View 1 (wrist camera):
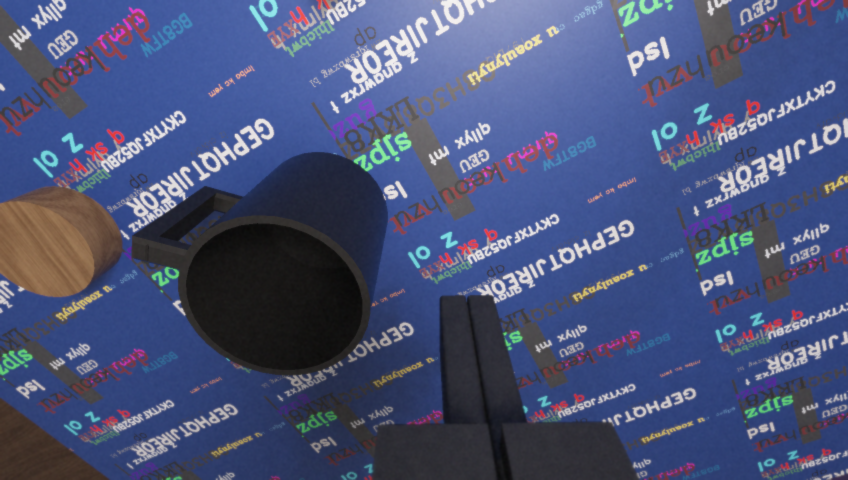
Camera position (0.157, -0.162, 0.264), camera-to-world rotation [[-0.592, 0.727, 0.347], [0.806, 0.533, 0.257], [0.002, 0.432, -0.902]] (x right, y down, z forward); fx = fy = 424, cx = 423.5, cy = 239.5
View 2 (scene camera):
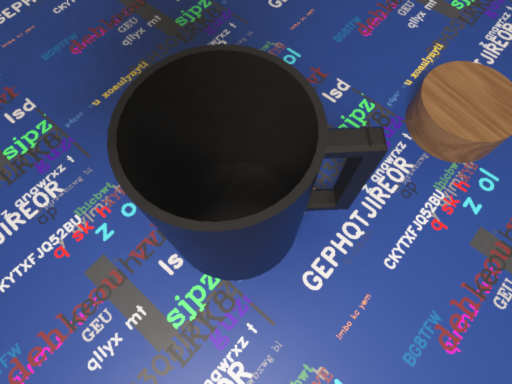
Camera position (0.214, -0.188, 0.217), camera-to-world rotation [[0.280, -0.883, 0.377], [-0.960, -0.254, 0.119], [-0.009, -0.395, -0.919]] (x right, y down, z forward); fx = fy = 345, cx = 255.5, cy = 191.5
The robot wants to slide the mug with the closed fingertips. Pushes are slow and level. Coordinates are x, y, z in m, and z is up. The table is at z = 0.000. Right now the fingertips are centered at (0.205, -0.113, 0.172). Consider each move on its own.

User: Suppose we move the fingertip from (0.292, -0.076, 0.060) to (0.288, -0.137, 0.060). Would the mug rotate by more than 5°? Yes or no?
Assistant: No

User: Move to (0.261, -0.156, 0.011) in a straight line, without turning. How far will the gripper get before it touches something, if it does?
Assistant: About 0.090 m

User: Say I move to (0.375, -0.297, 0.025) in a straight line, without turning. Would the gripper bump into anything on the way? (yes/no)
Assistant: yes
